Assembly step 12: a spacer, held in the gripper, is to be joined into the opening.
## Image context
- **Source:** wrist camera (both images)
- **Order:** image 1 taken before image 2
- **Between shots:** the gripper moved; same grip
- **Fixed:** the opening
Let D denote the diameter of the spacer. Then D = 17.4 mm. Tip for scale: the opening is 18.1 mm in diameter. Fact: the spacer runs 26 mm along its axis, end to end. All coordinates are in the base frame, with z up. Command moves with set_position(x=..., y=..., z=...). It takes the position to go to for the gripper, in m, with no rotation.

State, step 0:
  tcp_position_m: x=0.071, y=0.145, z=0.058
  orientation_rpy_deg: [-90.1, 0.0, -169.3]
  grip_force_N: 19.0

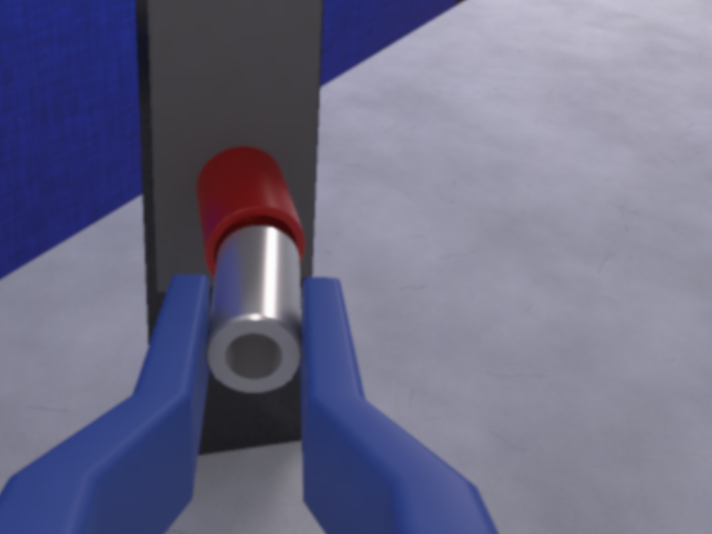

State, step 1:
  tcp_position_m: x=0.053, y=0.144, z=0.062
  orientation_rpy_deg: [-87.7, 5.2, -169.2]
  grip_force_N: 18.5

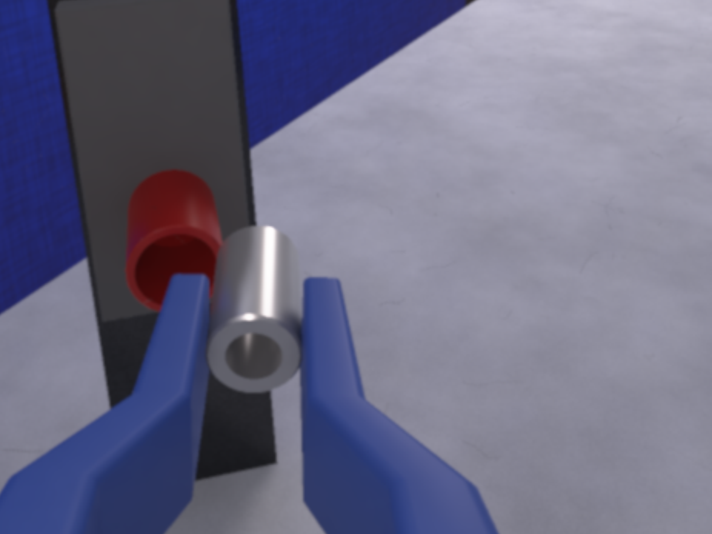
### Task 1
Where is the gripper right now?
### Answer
x=0.053, y=0.144, z=0.062
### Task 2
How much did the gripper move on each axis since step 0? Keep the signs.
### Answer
x=-0.018, y=-0.001, z=0.004
